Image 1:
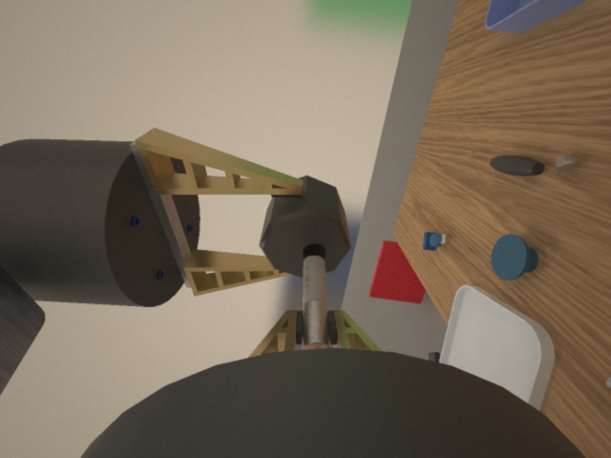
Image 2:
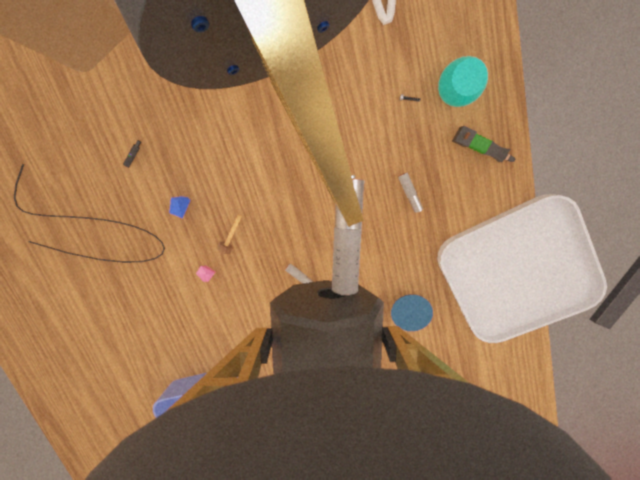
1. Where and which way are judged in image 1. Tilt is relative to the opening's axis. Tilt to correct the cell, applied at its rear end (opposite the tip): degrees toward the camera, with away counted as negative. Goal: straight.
2°
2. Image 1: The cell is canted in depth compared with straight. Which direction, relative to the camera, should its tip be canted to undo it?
Away from the camera
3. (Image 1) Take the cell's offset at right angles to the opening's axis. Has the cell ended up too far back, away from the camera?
Yes
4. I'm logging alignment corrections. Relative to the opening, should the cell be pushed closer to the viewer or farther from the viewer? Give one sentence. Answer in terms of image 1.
It should be pushed closer to the viewer.
